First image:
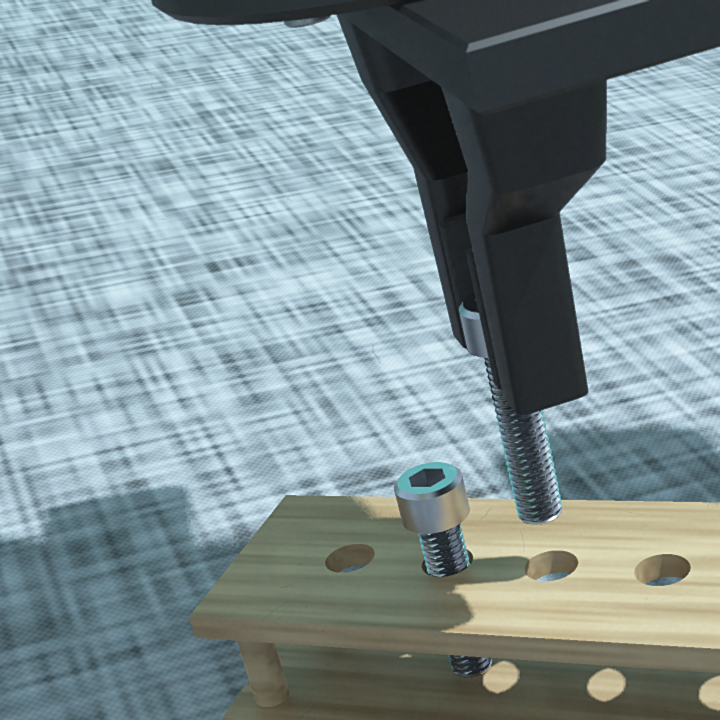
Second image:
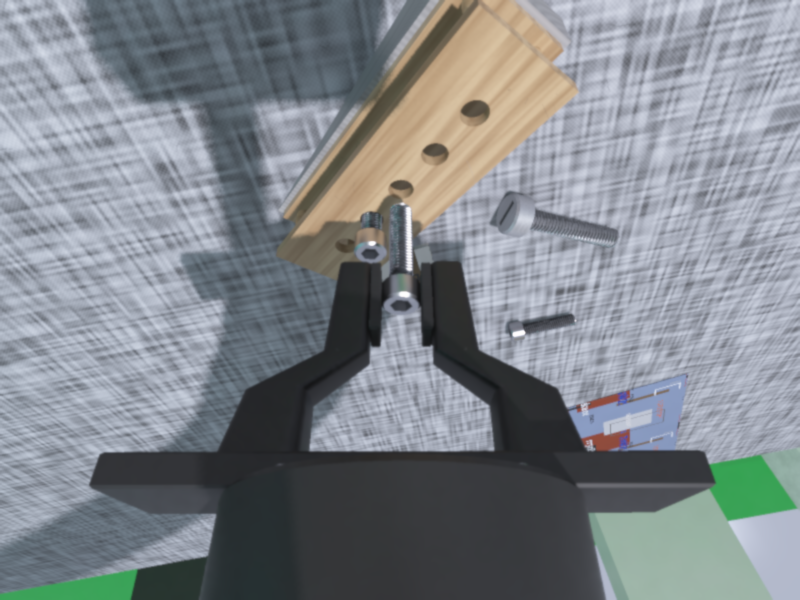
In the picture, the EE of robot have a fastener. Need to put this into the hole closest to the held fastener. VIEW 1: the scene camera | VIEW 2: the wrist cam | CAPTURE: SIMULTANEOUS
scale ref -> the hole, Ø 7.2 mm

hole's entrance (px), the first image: [551, 565]
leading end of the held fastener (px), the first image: [540, 513]
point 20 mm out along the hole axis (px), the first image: [523, 433]
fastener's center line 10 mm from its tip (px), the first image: [526, 446]
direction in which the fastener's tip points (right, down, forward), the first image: [0.23, 0.89, 0.40]
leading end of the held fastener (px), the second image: [400, 210]
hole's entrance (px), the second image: [400, 189]
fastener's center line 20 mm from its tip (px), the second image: [401, 268]
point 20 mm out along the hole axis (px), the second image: [401, 244]
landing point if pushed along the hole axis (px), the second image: [400, 189]
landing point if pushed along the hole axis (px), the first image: [551, 565]
